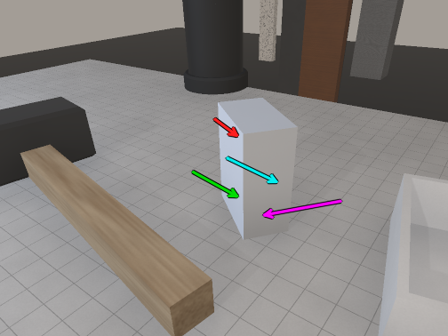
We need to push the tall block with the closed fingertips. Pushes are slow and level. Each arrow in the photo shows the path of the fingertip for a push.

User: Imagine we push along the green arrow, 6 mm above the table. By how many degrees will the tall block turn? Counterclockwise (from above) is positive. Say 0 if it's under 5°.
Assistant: 0
